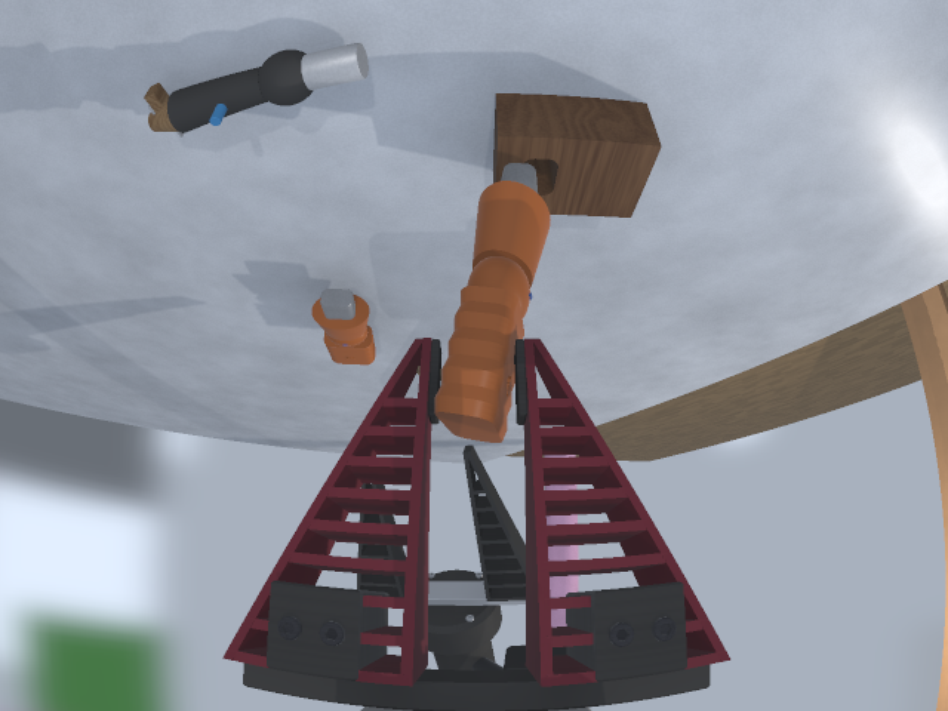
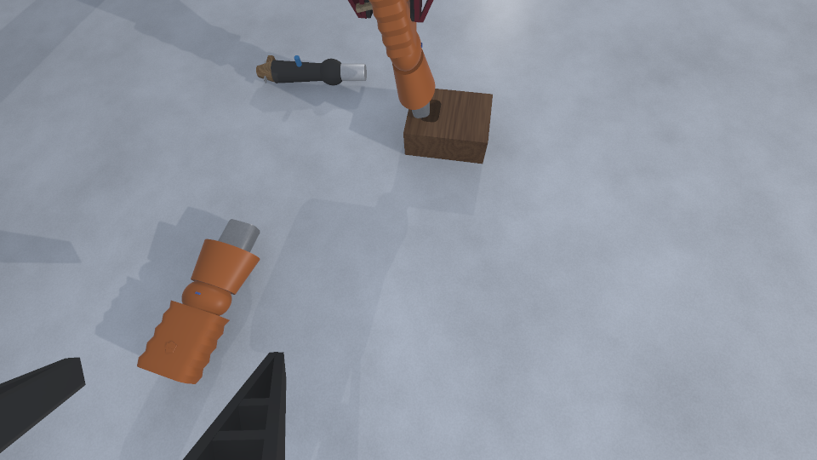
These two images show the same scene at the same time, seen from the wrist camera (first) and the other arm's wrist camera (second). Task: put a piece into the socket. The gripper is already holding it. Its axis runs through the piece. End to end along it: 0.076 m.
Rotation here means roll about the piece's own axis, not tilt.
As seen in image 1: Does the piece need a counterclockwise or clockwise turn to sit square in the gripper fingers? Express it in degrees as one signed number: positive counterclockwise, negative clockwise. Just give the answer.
-9
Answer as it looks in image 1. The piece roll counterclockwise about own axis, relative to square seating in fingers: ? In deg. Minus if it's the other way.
9
